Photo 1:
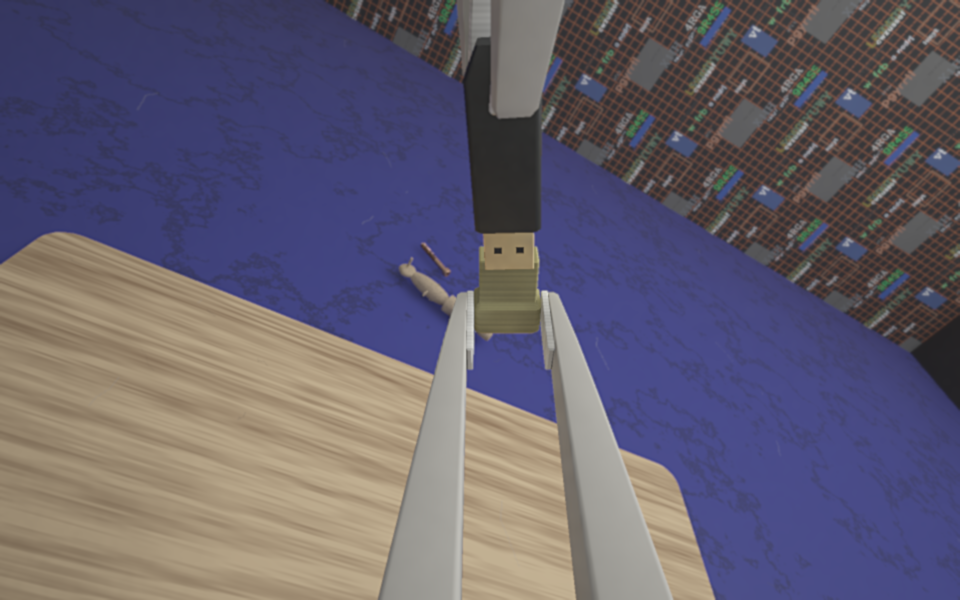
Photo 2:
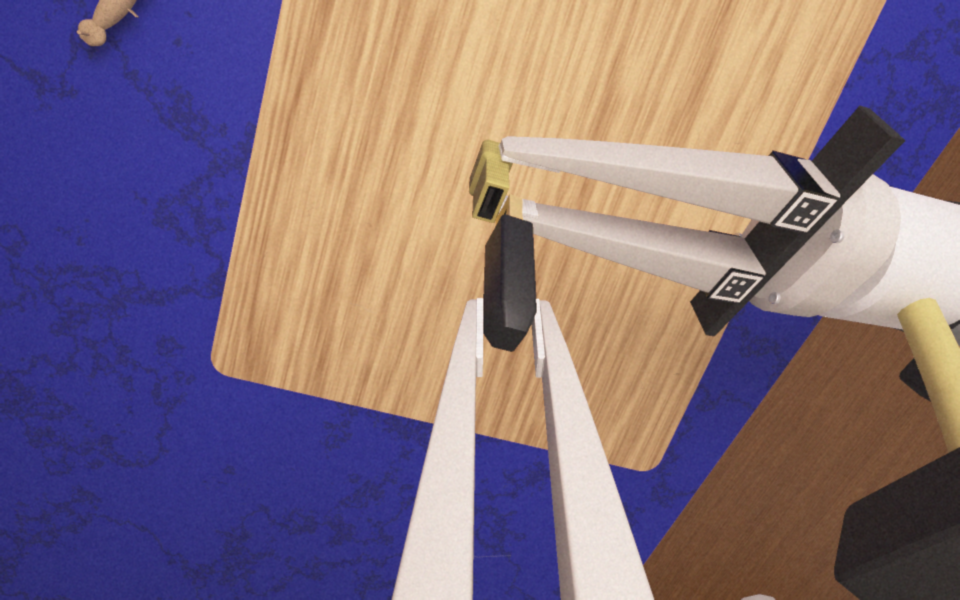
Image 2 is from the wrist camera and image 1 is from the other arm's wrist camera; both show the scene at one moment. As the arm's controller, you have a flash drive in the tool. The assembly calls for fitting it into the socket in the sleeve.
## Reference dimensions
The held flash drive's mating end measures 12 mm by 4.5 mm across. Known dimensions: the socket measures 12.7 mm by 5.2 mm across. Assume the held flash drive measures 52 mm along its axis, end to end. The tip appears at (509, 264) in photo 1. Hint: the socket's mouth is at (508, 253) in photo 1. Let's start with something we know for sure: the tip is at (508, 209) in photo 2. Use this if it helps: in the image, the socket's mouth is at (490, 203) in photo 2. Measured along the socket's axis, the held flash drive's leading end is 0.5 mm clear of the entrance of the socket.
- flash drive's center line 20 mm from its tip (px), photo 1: (507, 192)
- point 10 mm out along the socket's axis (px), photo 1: (509, 219)
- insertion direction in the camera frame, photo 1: [0.00, 0.80, 0.60]
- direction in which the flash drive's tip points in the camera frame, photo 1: [0.06, 0.79, 0.61]
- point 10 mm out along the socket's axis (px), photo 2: (490, 222)
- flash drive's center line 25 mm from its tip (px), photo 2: (508, 264)
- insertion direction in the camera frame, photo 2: [0.02, -0.72, 0.69]
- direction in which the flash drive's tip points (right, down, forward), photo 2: [0.03, -0.76, 0.65]
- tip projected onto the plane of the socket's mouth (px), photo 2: (508, 208)
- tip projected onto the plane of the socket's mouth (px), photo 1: (509, 266)
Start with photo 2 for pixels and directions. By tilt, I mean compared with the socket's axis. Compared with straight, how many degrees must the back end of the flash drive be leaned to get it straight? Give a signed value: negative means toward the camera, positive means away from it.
-3.5°
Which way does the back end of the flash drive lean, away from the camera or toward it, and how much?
Away from the camera, 3.5 degrees.
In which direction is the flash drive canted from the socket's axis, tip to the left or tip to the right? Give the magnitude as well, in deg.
right, 1.0 degrees
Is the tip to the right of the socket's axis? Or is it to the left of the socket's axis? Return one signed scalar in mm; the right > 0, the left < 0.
5.8
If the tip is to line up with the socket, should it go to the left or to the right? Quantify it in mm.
left, 5.8 mm
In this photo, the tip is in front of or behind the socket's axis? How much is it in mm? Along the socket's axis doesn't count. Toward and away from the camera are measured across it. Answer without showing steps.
behind, 2.1 mm
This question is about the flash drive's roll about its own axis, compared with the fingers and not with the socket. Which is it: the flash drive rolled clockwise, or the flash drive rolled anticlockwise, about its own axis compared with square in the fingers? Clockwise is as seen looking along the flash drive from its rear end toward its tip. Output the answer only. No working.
clockwise
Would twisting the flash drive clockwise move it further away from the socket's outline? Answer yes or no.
Yes
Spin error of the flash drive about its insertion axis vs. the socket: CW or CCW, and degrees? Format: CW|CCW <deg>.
CW 3.3
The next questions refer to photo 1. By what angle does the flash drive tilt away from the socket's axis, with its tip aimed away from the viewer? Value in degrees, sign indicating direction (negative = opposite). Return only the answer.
0.5
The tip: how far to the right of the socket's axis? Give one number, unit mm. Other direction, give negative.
0.4
